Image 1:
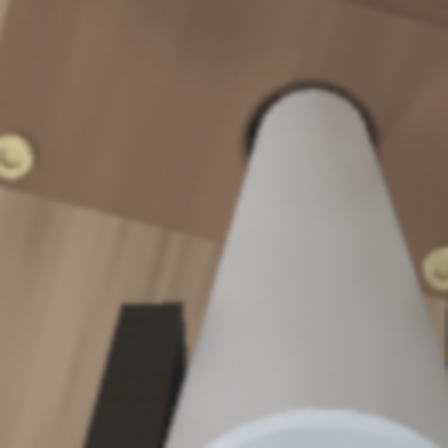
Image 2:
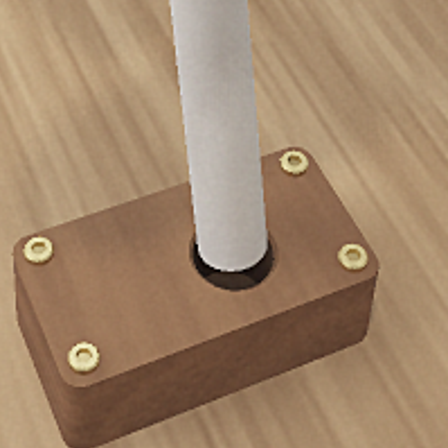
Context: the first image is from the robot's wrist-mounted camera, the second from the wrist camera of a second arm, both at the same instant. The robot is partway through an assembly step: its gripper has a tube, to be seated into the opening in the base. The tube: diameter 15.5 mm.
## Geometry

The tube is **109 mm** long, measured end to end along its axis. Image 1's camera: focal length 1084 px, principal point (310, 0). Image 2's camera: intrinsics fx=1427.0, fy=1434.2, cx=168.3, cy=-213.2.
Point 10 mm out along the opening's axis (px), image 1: (310, 173)
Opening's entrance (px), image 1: (310, 147)
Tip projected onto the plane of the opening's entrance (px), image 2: (232, 248)
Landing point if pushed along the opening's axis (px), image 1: (312, 141)
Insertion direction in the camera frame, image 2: [-0.03, 0.81, 0.59]
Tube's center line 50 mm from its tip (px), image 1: (314, 234)
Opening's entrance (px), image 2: (233, 252)
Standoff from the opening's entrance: 1.6 mm
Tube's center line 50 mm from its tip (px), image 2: (215, 66)
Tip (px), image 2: (232, 244)
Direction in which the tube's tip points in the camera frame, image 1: [0.00, -0.03, 1.00]
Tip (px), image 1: (312, 145)
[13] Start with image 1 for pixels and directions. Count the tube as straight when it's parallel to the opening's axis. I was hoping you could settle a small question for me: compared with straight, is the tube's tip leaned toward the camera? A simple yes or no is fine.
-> No
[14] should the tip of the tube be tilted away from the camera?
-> no
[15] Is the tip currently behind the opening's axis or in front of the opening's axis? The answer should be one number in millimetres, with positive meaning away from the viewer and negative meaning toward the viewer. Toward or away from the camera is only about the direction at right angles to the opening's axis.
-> -0.9
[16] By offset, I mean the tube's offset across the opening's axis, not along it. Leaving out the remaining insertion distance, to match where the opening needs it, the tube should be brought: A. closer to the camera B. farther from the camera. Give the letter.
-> B
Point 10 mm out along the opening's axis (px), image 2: (235, 223)
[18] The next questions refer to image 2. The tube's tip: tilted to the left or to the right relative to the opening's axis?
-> Right
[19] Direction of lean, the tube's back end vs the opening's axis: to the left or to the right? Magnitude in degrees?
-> Left, 8 deg
